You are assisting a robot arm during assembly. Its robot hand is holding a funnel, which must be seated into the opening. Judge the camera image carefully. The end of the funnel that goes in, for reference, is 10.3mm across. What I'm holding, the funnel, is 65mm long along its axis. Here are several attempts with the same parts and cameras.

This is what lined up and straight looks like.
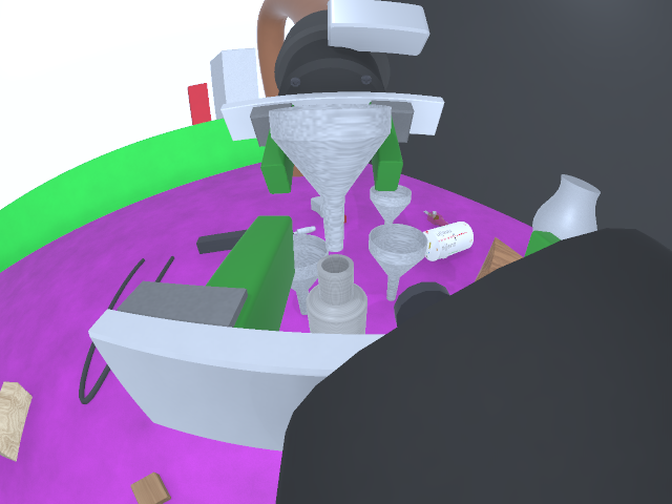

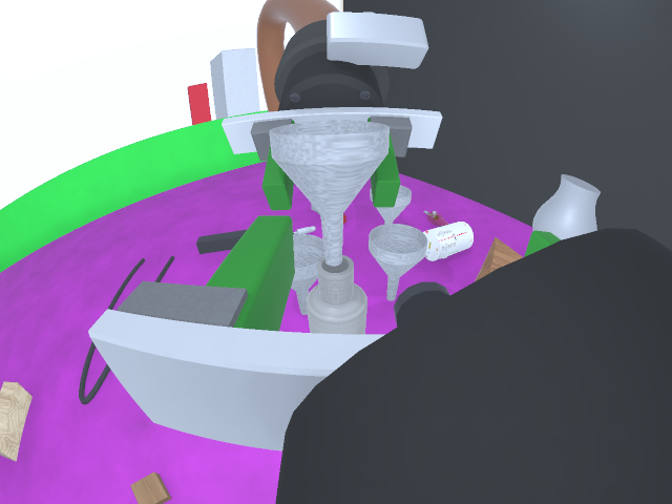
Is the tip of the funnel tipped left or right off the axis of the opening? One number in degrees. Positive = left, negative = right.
0
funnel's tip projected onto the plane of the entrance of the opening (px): (333, 264)
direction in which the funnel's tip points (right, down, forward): [0.02, 0.82, 0.58]
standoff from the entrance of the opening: 2 mm

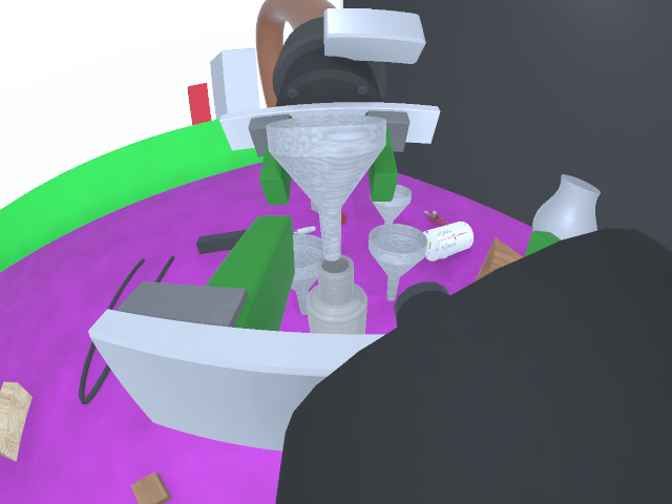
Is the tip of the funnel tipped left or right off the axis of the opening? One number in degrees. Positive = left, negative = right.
0
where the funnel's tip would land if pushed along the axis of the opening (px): (332, 263)
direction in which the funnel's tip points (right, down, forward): [0.03, 0.82, 0.58]
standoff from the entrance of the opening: 5 mm

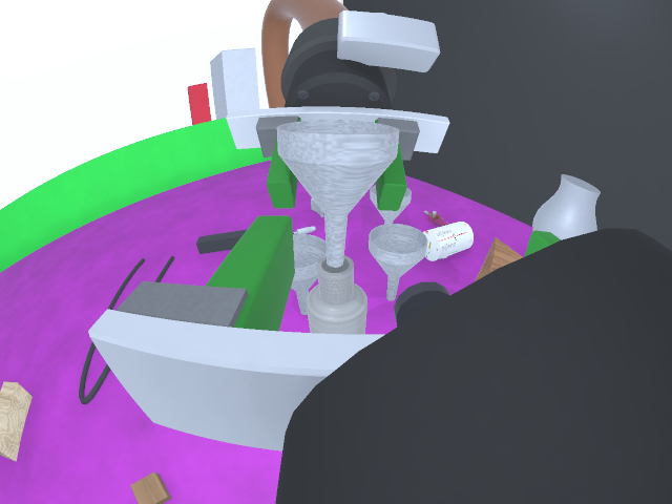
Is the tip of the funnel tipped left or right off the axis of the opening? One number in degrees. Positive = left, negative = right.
+3
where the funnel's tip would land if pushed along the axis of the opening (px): (335, 266)
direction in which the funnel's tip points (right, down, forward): [-0.02, 0.82, 0.58]
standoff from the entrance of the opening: 2 mm

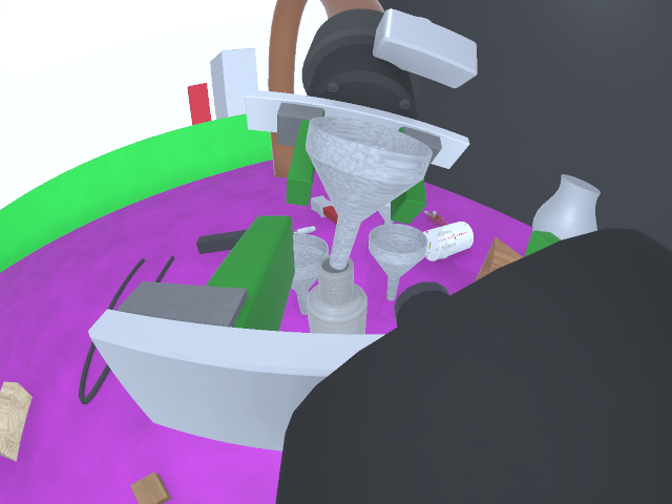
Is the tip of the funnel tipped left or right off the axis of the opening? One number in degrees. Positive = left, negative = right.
+13
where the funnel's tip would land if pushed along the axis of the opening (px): (337, 267)
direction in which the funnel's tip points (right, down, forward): [-0.20, 0.76, 0.62]
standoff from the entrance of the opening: 2 mm

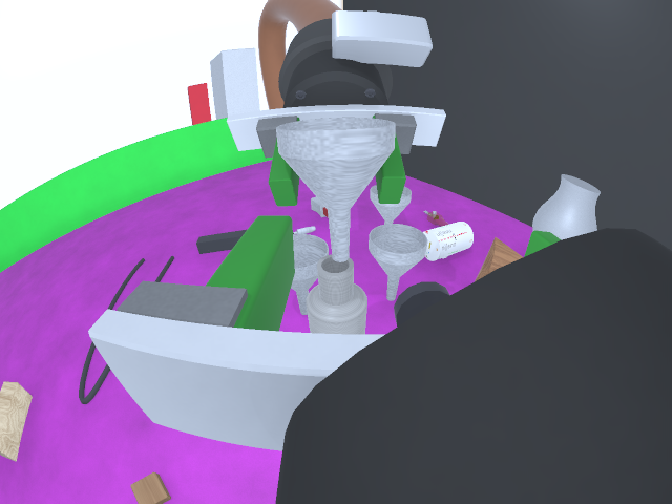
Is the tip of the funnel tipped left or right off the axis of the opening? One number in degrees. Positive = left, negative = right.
-1
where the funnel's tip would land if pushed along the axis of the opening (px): (340, 262)
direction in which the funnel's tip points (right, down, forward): [0.04, 0.82, 0.58]
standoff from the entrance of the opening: 3 mm
